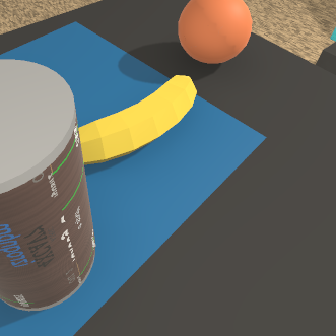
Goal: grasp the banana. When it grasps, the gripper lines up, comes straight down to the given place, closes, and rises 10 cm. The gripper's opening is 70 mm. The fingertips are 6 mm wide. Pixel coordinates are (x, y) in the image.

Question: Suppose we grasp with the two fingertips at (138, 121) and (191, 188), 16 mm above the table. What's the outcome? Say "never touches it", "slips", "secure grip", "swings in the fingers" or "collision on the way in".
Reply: collision on the way in
